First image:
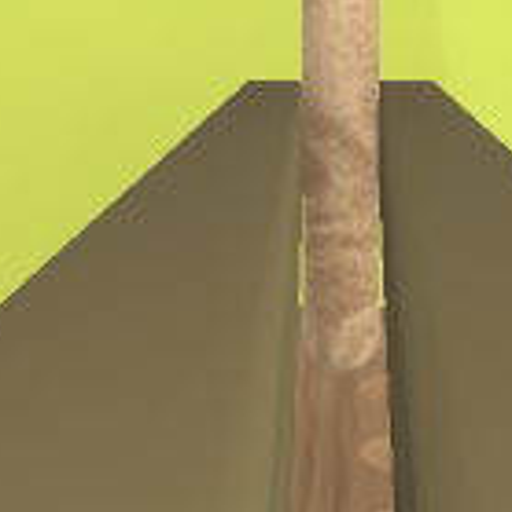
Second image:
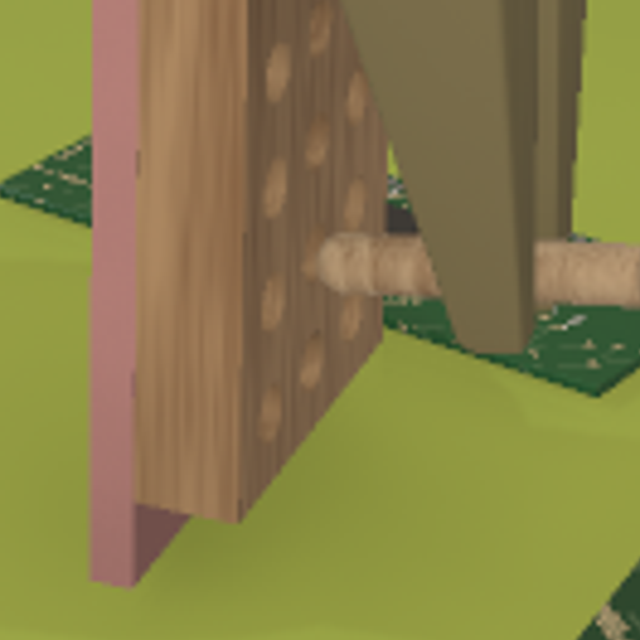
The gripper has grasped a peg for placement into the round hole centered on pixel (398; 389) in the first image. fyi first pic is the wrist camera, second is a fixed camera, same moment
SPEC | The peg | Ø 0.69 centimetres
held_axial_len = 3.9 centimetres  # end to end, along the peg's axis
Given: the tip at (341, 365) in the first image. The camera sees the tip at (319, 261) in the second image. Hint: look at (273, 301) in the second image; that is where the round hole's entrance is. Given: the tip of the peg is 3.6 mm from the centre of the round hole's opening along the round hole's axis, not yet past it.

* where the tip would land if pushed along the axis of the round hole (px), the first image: (341, 403)
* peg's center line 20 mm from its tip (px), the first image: (340, 166)
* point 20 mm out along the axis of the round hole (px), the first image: (398, 184)
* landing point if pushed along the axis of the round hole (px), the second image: (290, 256)
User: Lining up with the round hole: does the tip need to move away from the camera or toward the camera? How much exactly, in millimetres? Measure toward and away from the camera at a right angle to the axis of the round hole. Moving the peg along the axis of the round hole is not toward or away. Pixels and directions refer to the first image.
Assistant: 3.4 mm away
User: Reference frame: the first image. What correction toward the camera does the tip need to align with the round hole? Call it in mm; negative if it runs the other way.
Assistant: -3.4
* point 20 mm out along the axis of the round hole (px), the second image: (440, 334)
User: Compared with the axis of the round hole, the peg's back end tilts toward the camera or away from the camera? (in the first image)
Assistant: toward
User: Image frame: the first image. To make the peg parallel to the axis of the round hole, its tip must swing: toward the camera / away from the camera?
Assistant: toward
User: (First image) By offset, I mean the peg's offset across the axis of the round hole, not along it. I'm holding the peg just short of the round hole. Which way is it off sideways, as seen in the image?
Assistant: Left.
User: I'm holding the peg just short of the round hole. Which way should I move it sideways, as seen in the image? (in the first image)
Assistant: Right.
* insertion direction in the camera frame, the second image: [-0.91, -0.11, 0.41]
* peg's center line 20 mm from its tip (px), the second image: (485, 268)
